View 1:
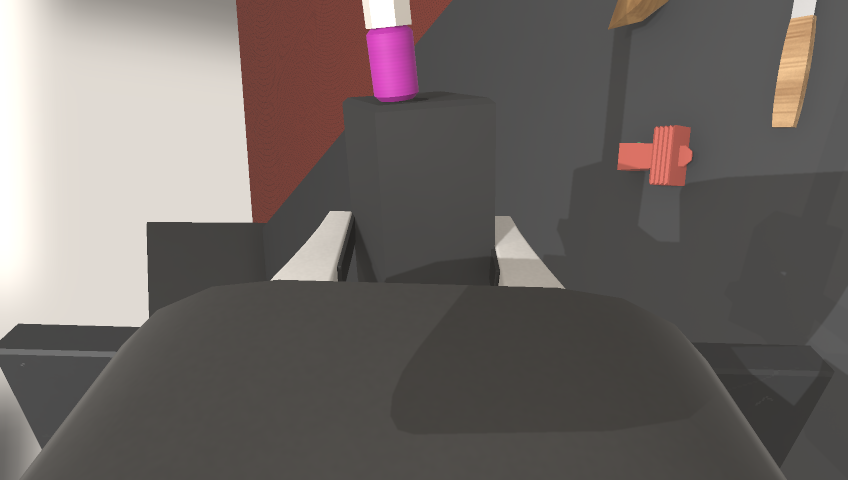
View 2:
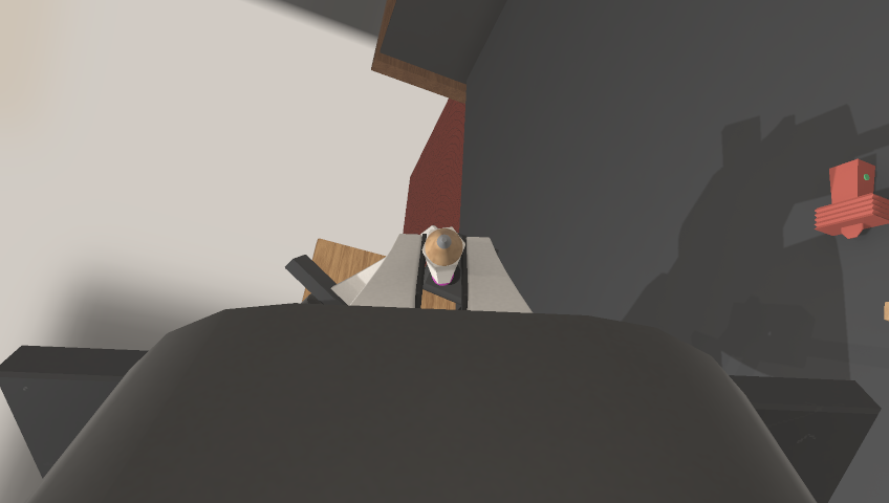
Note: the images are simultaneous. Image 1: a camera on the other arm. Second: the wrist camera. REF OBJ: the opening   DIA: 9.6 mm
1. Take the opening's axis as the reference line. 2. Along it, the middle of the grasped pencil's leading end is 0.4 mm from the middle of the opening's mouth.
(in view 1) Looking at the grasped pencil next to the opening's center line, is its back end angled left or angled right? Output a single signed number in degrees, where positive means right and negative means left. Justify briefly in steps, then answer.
Leading end at (397, 99)
10 mm back along its center line: (390, 42)
If it were straight, that would be at (394, 42)
The difference has a component of 3.6 px left
At about 5.52 px/mm, that's 3.6 / 5.52 = 0.7 mm
Its back end leans asin(0.7 / 10) = 4° that way, so its leading end points right
So: -4
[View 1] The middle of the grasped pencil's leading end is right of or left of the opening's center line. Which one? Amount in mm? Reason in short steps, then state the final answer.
Leading end at (397, 99), opening at (404, 99)
Gap along the axis ≈ 0.4 mm
Pushed straight in, it lands at (397, 101)
Its miss has a component of 7.3 px left
Scale that way ≈ 5.24 px/mm
Offset = 7.3 / 5.24 = 1.4 mm
So: left, 1.4 mm
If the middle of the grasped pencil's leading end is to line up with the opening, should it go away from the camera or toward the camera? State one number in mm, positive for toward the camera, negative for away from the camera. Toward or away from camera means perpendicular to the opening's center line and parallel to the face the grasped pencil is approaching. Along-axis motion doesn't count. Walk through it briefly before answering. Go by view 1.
Leading end at (397, 99), opening at (404, 99)
Gap along the axis ≈ 0.4 mm
Pushed straight in, it lands at (397, 101)
Its miss has a component of 1.1 px toward the camera
Scale that way ≈ 0.45 px/mm
Offset = 1.1 / 0.45 = 2.4 mm
So: -2.4
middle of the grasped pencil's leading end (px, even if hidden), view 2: (442, 275)
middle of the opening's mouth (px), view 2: (449, 273)
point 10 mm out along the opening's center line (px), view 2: (451, 271)
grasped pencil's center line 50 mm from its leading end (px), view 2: (442, 267)
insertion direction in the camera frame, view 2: [-0.09, 0.09, 0.99]
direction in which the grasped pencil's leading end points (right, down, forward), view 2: [-0.01, 0.09, 1.00]
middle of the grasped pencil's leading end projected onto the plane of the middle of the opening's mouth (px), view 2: (442, 275)
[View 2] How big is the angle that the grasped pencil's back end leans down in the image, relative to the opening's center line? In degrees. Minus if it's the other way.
0
